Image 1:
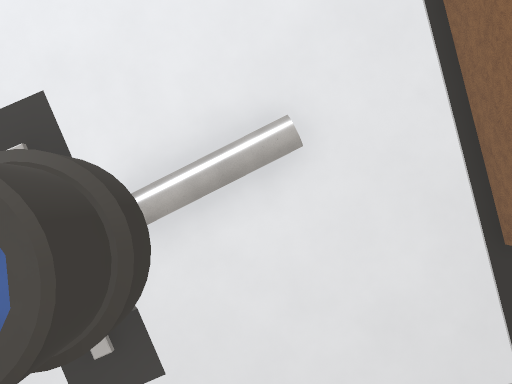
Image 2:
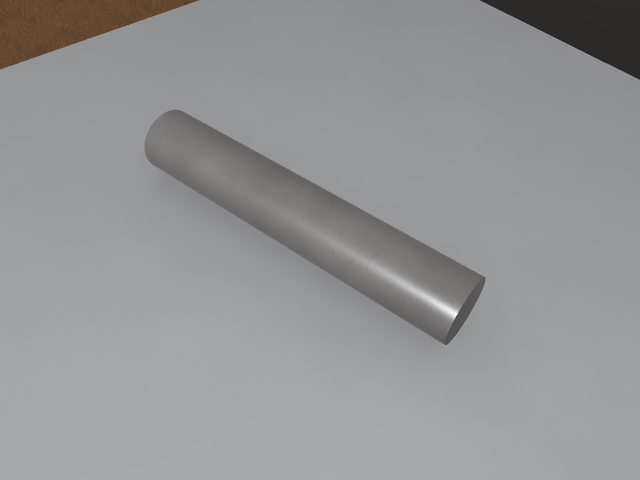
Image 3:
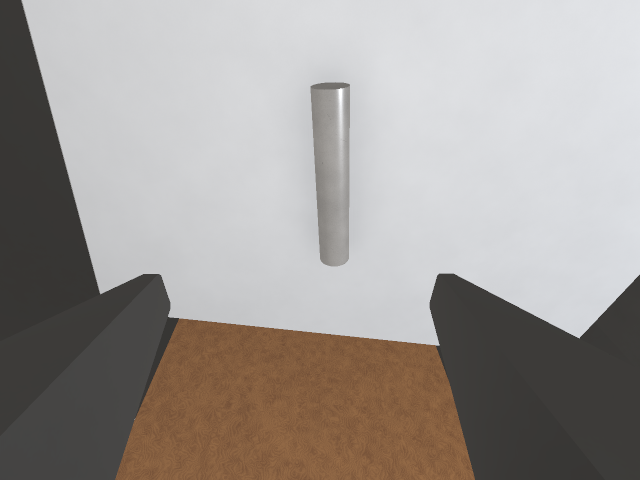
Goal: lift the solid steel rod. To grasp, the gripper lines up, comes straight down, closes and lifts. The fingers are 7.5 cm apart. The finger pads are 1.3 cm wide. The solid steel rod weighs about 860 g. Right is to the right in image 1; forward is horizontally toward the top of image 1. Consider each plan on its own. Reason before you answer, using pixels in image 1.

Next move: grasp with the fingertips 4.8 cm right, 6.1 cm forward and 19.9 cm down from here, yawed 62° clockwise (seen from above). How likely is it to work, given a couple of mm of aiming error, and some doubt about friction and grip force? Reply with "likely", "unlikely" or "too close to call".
Open fingertips: (181, 188) and (237, 118)
Their height above the table: 1.5 cm
Way in: a finger hits the solid steel rod at (178, 187).
Answer: unlikely

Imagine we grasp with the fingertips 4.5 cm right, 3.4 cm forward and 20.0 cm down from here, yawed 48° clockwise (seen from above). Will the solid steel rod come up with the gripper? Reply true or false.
Open fingertips: (186, 226) and (223, 144)
Their height above the table: 1.4 cm
Way in: a finger hits the solid steel rod at (230, 146).
Answer: false
